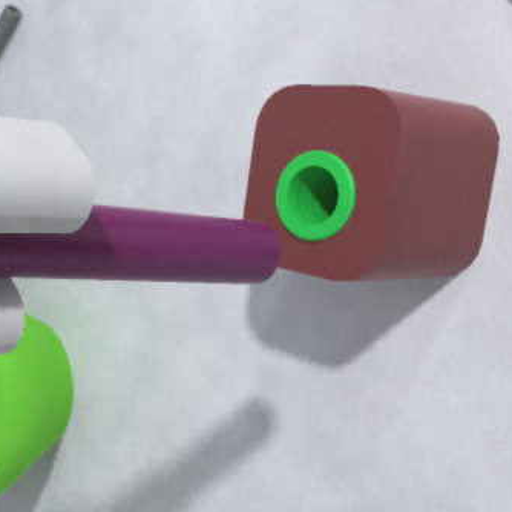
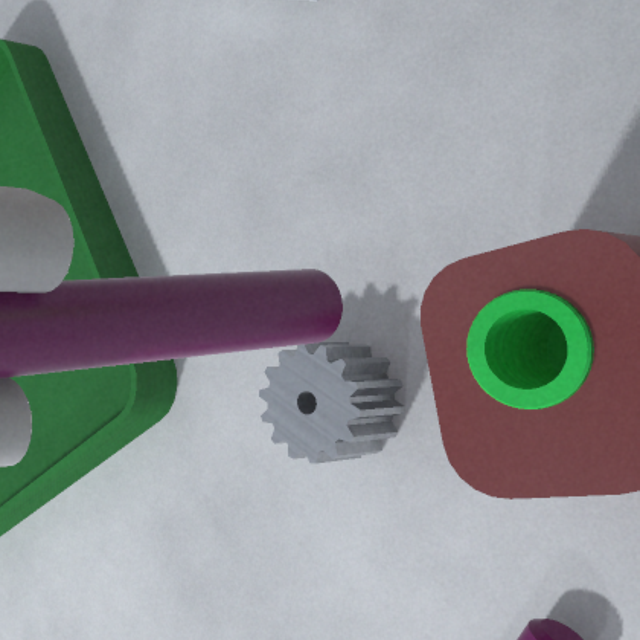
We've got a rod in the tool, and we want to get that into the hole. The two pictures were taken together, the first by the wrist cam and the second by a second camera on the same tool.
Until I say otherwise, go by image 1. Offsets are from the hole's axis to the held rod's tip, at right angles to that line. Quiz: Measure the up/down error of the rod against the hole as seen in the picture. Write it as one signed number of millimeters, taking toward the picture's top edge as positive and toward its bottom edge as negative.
-13 mm
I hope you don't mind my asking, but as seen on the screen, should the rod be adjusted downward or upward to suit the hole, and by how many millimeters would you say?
Upward, 13 mm
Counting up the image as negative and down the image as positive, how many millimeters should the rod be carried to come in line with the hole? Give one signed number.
-13 mm
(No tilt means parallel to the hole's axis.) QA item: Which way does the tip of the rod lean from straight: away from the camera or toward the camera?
The tip leans 3° away from the camera.
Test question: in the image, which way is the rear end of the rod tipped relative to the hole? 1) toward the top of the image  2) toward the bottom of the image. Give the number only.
1
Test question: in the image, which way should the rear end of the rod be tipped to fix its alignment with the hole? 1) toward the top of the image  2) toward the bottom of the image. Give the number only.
2
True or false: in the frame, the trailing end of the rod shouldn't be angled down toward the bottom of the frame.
False
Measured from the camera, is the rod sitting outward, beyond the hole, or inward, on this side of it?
Inward
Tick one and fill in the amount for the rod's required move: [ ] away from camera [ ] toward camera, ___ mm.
Away from camera, 14 mm
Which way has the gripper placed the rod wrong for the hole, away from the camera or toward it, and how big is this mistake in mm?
Toward the camera, 14 mm.
